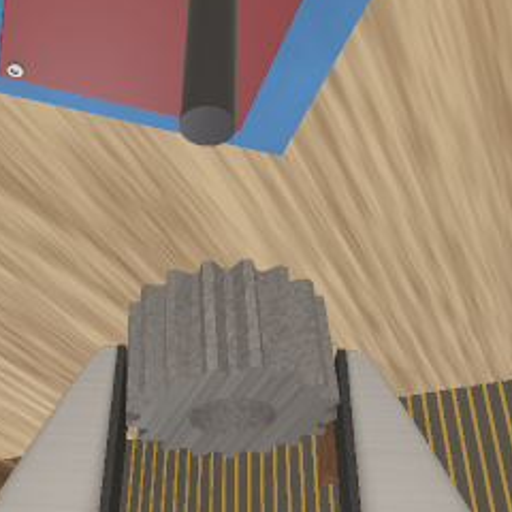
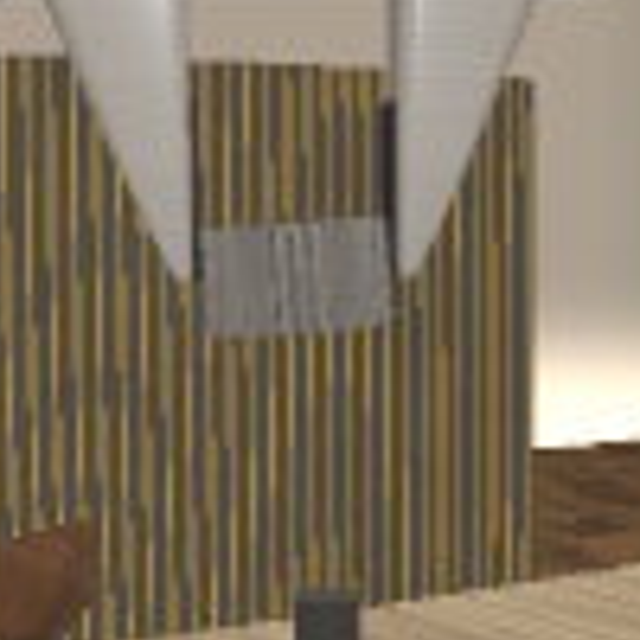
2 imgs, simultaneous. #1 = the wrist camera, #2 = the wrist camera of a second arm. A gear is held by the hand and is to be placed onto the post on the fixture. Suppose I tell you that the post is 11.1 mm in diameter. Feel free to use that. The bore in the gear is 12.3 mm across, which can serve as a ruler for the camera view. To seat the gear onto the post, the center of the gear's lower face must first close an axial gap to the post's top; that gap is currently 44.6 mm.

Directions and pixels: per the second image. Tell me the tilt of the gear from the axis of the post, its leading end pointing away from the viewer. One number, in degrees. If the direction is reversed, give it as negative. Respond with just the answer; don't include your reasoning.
1
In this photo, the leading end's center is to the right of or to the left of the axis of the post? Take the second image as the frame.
left
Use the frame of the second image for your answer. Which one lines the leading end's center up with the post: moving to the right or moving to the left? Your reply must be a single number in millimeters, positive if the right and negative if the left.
3.8
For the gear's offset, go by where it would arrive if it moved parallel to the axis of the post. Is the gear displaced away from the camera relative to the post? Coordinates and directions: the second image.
No
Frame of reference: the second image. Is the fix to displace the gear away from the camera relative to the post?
Yes
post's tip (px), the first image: (207, 126)
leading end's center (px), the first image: (226, 315)
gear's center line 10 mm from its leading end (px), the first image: (230, 376)
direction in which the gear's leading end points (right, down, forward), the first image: [-0.02, -0.78, 0.63]
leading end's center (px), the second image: (299, 326)
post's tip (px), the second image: (326, 595)
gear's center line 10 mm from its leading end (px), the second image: (294, 263)
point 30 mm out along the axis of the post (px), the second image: (324, 414)
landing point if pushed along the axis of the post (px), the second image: (303, 602)
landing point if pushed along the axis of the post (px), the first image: (229, 108)
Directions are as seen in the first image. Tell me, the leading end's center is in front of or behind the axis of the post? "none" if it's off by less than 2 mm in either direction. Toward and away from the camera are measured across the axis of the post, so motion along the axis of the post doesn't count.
in front
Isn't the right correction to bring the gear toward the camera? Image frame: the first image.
No
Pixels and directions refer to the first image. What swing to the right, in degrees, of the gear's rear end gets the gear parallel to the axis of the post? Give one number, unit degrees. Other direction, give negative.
-4
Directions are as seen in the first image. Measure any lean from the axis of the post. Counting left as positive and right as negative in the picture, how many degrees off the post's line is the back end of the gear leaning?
-4°
